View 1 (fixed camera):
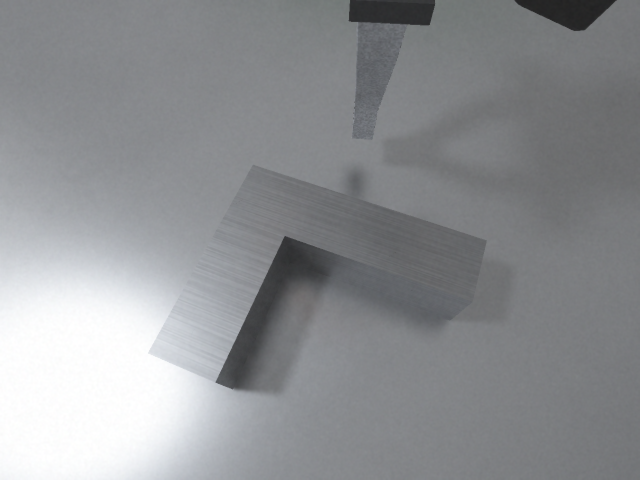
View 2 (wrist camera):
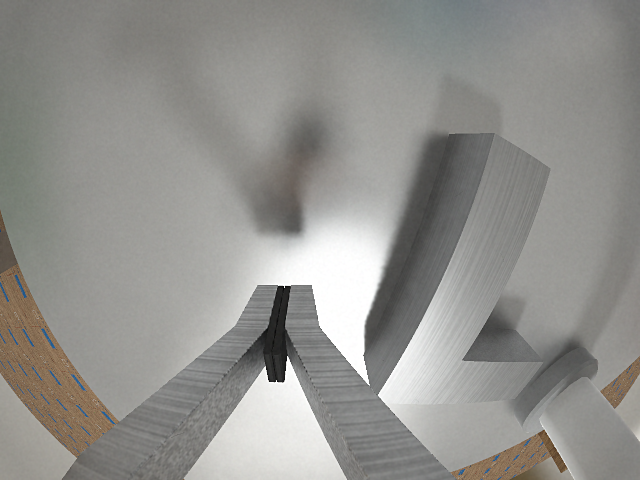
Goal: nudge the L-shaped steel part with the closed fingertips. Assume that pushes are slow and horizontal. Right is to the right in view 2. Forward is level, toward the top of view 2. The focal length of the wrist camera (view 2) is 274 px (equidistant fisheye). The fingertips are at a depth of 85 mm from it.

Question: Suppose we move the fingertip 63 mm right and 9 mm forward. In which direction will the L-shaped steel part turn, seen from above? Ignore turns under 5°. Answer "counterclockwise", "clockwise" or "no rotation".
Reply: clockwise

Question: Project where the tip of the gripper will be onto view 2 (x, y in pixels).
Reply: (472, 267)

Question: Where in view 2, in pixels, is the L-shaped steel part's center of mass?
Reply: (463, 318)
